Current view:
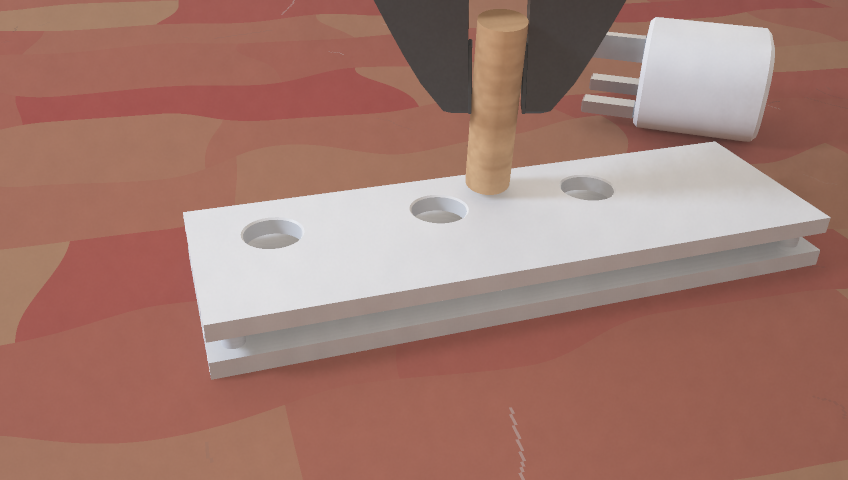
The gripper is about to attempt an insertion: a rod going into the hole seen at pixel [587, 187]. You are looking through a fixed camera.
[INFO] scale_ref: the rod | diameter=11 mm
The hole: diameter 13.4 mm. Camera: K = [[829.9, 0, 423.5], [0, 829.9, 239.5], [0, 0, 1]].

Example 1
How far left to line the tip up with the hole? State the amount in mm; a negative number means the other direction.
-25
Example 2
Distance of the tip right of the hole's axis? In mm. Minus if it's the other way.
-25
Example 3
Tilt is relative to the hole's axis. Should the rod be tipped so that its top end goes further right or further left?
left
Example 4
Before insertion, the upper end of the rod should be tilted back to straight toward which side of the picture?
Left
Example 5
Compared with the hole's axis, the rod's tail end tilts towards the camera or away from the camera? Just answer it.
towards
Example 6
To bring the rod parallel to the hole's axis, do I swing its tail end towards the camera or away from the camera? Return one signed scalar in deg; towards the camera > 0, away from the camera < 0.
-9
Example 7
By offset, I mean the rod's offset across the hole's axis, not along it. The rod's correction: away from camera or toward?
Away from the camera.
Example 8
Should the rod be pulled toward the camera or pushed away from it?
pushed
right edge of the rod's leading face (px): [509, 184]
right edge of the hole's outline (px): [614, 189]
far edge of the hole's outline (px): [587, 175]
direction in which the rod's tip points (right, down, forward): [-0.03, 0.76, 0.65]
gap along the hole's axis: 2 mm
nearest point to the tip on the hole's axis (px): [588, 179]
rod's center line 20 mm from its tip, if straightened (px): [492, 106]
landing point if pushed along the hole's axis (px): [486, 189]
